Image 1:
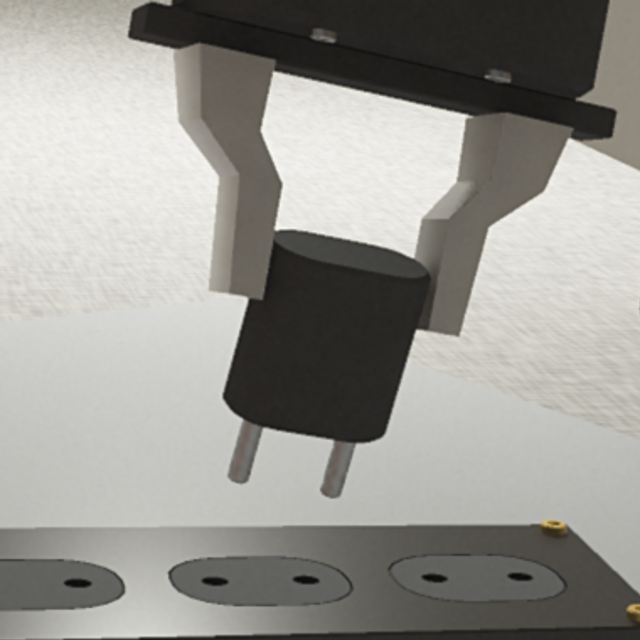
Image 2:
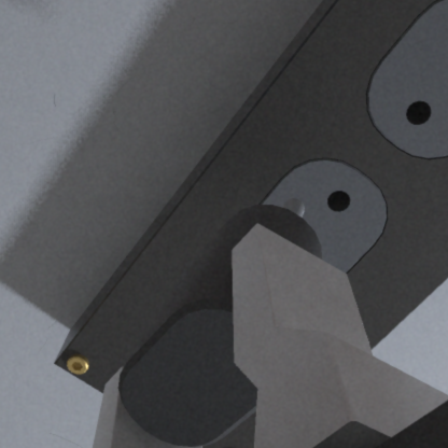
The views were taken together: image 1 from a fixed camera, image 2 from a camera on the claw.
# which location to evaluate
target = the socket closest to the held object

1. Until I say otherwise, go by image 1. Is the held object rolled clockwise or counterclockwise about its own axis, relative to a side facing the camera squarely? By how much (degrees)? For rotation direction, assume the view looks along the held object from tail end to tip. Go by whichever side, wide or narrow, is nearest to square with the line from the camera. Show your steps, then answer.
Across its tip, its midline runs from (226, 478) to (339, 496)
Square to the camera, that would run from (226, 471) to (340, 503)
So it's rolled about 17° counterclockwise
Final answer: Counterclockwise, 17°
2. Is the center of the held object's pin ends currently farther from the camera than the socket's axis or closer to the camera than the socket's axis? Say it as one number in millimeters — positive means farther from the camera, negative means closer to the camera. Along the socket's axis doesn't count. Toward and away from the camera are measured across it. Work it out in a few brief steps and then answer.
Image 1: tip at (283, 487), socket at (260, 580)
Image 2: tip at (266, 235), socket at (313, 228)
Let g be the gap along the axis, d the offset away from image 1's camera, and s the offset to the right in image 1
s ≈ 3.2 mm
In image 1 it looks 18.5 mm out along the axis: 0.94 g + 0.33 d = 18.5
In image 2 it looks 0.2 mm out along the axis: 0.42 g + 0.79 d + 0.45 s = 0.2
Solving: g = 24.9 mm, d = -14.8 mm
Final answer: -14.8
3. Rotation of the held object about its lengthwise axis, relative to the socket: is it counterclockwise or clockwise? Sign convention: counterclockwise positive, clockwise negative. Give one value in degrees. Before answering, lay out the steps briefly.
Across its tip, its midline runs from (226, 478) to (339, 496)
Matched to the socket, that would run from (227, 478) to (339, 496)
So it's rolled about 1° clockwise
Final answer: -1
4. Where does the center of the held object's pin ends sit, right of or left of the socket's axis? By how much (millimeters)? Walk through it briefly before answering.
Tip at (283, 487), socket at (260, 580)
Gap along the axis ≈ 24.7 mm
Pushed straight in, it lands at (275, 606)
Its miss has a component of 16.2 px right
Scale that way ≈ 4.98 px/mm
Offset = 16.2 / 4.98 = 3.3 mm
Final answer: Right, 3.3 mm
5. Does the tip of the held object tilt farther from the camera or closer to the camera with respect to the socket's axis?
Farther
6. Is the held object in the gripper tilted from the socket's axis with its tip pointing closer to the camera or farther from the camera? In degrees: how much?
Farther, 5°
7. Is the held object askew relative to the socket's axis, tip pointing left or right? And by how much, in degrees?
Left, 11°
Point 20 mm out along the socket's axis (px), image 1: (267, 487)
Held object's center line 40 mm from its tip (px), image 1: (336, 300)
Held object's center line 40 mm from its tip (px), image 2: (214, 345)
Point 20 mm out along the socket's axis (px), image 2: (318, 265)
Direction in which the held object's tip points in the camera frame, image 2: [0.28, -0.47, 0.84]
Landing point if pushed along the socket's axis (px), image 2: (267, 193)
